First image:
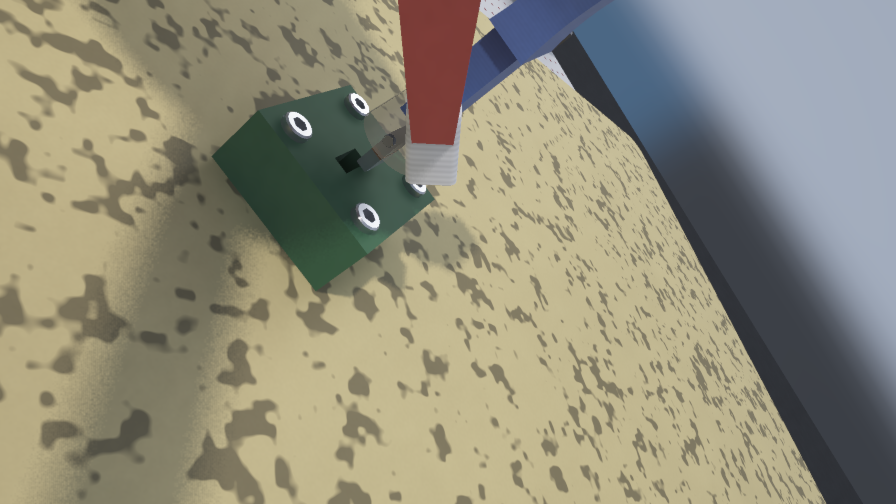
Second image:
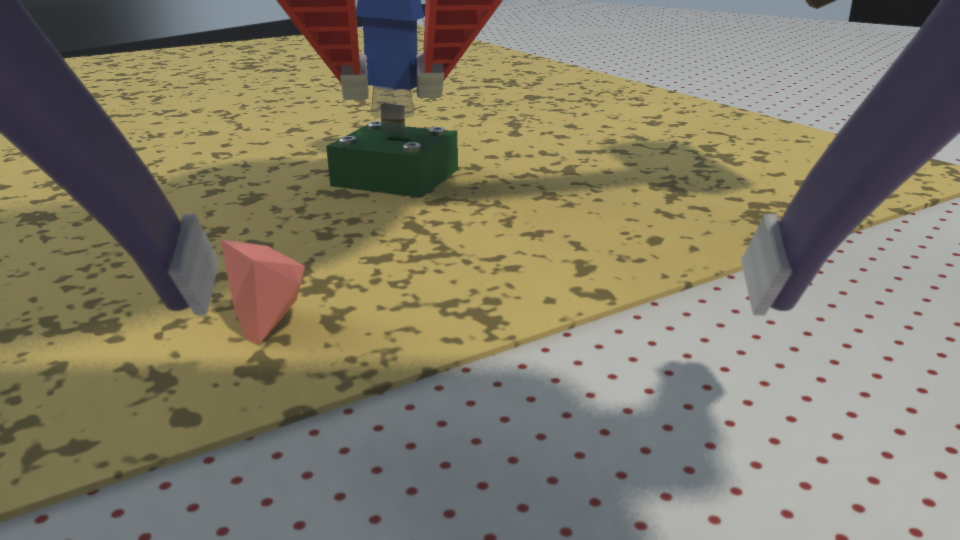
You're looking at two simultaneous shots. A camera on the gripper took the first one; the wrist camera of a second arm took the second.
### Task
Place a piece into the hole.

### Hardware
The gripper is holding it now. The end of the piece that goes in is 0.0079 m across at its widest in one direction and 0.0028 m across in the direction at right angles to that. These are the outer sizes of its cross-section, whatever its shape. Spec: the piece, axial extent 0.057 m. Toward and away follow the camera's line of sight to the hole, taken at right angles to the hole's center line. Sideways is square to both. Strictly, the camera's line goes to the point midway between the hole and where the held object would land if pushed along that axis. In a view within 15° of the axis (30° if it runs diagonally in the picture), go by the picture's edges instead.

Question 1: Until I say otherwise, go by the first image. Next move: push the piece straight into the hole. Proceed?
No. Tilt the piece's rear end 2 degrees away from the camera, pivoting on its leading end. Move the piece 2.6 mm up in the image and 3.0 mm toward the camera. Then slide it straight in.
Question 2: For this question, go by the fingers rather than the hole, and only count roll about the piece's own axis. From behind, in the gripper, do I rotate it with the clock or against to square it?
against
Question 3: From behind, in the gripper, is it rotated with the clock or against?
with
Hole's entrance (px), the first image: (350, 160)
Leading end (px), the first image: (369, 162)
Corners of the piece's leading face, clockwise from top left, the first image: (356, 161), (374, 152), (382, 163), (364, 172)
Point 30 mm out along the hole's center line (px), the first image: (463, 67)
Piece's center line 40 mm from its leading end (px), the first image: (523, 36)
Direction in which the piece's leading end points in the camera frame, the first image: [-0.72, 0.48, 0.50]
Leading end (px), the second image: (393, 133)
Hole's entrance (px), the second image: (398, 139)
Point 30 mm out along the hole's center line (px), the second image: (393, 52)
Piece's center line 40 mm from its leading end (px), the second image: (389, 16)
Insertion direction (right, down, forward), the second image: [0.01, 0.90, 0.43]
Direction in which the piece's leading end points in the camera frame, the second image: [-0.02, 0.90, 0.44]
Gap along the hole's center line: 1.4 mm
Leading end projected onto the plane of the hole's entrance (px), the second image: (393, 136)
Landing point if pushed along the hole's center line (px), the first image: (364, 166)
